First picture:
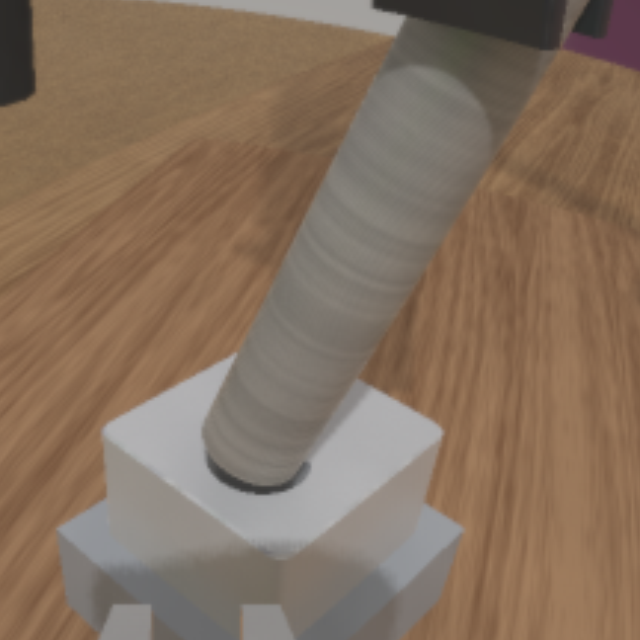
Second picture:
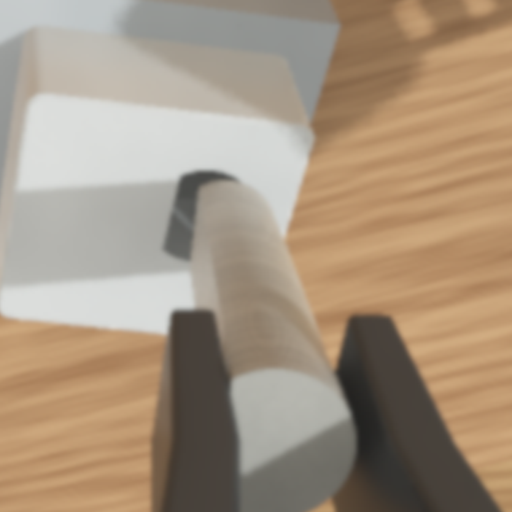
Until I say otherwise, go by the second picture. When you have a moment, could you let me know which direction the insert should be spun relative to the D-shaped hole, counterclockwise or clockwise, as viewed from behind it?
Clockwise
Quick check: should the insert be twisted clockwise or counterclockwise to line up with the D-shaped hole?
clockwise
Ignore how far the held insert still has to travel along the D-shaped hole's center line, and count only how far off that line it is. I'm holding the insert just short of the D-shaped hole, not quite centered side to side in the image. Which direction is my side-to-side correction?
Leftward.
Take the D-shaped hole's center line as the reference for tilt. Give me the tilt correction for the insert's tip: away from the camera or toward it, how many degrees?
Toward the camera, 19°
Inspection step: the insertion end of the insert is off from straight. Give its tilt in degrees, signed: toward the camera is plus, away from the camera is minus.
-19°
